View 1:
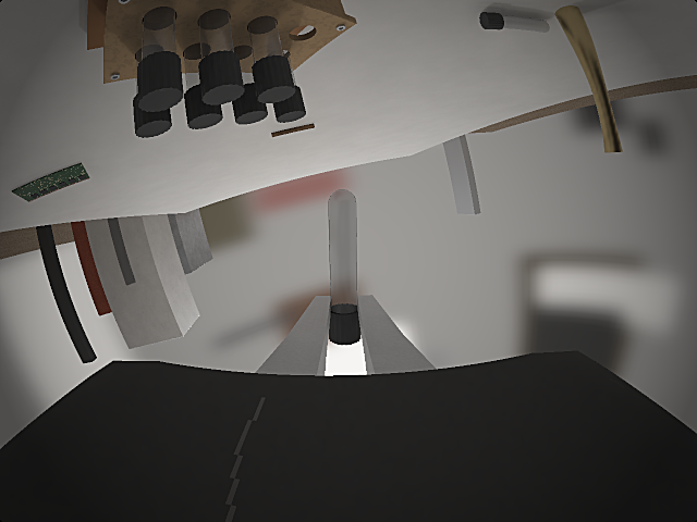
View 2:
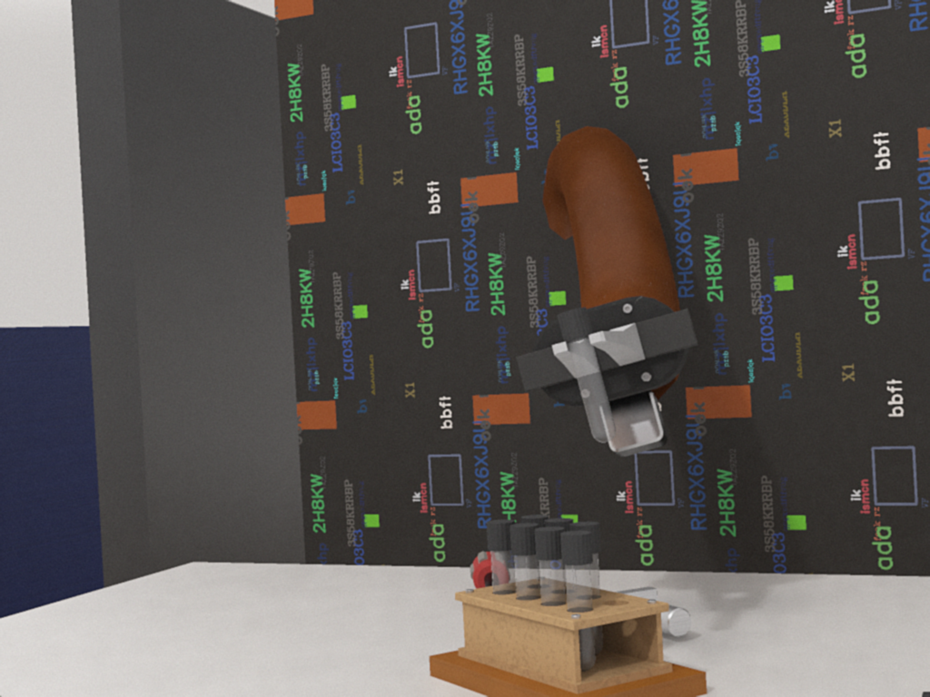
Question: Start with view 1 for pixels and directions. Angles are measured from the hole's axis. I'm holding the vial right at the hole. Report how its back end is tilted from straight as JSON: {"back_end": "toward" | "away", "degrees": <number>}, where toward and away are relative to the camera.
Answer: {"back_end": "toward", "degrees": 3.7}
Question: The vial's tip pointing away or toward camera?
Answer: away
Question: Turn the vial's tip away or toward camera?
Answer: toward
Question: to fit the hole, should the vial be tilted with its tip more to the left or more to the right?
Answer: left
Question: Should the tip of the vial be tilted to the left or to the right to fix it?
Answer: The tip should be tilted to the left.
